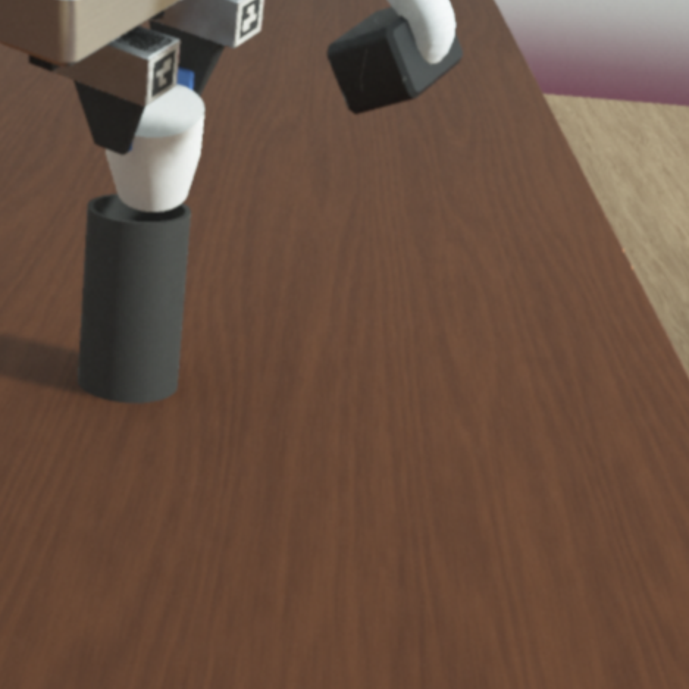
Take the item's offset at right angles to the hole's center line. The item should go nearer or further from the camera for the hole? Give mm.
Further, 4 mm.

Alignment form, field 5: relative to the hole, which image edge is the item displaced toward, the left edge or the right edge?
Right edge

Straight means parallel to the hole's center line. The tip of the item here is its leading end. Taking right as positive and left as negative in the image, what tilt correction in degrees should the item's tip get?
-3°

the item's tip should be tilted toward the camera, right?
yes

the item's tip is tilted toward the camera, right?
no
